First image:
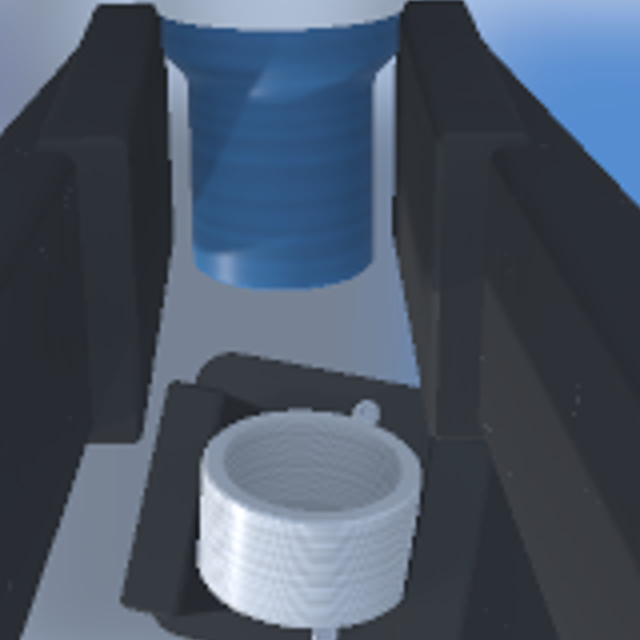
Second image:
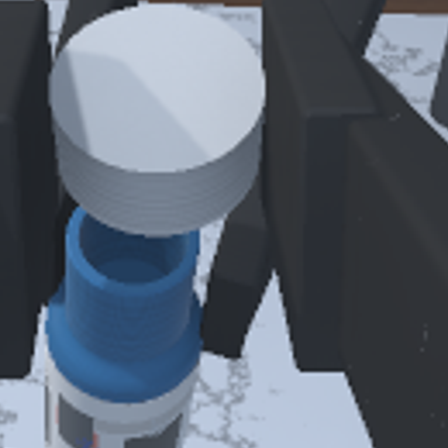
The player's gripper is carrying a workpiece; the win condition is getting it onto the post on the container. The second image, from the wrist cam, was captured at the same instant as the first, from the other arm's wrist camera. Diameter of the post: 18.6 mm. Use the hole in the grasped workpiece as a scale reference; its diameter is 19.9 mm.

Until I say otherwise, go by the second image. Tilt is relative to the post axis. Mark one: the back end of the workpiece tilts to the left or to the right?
left
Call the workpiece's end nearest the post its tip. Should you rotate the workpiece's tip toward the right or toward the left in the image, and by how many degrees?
Toward the left, 4°
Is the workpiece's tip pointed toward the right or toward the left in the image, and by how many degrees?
Toward the right, 4°
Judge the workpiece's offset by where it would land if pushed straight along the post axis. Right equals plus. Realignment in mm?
-2.1 mm
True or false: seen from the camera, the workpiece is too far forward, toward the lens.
True
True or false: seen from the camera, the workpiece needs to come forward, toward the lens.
False
